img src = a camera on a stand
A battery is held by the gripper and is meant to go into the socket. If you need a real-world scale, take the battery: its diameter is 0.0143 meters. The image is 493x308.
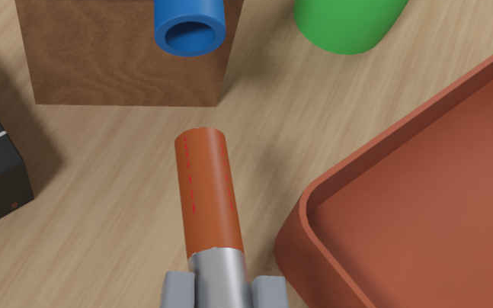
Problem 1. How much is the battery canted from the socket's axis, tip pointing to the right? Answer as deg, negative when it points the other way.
-4

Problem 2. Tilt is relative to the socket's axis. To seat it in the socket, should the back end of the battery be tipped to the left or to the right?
left

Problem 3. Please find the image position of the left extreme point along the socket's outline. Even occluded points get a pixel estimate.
(164, 38)

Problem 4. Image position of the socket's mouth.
(190, 37)

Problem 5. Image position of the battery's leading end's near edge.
(198, 126)

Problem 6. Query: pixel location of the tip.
(199, 140)

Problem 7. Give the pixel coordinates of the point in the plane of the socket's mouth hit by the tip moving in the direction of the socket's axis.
(193, 33)

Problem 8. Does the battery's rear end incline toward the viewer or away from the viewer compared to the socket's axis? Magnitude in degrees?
Toward, 4°

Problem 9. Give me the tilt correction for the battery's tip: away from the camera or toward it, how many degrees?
Toward the camera, 4°

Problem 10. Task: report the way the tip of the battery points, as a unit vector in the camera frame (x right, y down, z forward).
[-0.08, -0.80, 0.59]

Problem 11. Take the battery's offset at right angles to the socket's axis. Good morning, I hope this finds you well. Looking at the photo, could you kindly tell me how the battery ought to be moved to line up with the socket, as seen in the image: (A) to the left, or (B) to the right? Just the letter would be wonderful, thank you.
A

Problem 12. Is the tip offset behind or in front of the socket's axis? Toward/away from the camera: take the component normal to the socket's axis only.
In front

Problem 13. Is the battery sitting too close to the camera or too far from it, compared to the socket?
Too close

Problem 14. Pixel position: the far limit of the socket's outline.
(190, 51)

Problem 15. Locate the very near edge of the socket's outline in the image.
(189, 21)
